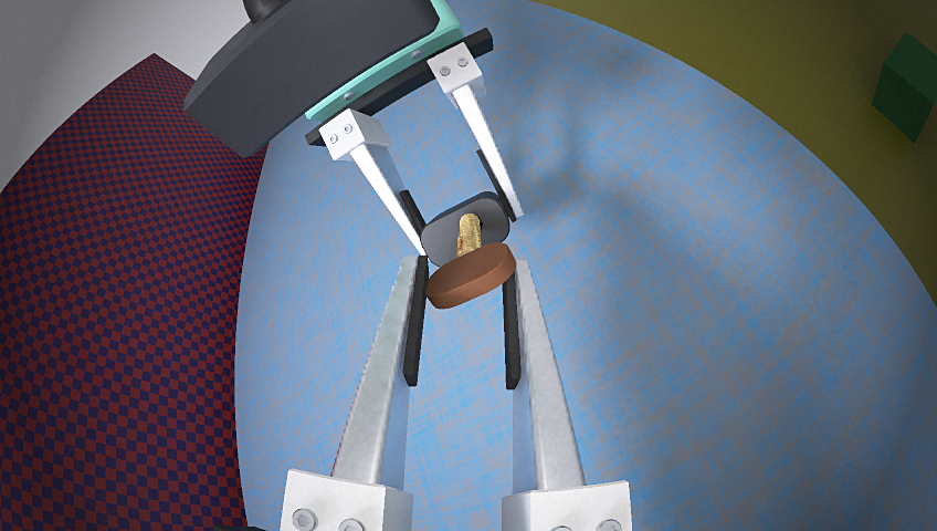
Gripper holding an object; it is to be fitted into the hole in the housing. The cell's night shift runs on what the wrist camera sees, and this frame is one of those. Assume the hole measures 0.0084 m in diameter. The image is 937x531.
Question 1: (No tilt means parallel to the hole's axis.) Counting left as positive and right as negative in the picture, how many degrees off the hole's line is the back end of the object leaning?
-4.4°

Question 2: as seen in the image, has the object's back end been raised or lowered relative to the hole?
it's been lowered.

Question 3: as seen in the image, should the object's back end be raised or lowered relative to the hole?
it should be raised.

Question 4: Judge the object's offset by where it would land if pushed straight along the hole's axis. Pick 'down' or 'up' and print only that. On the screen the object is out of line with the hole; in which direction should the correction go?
down

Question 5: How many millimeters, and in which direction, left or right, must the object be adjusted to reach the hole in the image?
0.8 mm, right

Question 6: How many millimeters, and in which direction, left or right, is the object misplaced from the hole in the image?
0.8 mm, left

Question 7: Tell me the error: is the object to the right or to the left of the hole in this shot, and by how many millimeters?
To the left, 0.8 millimeters
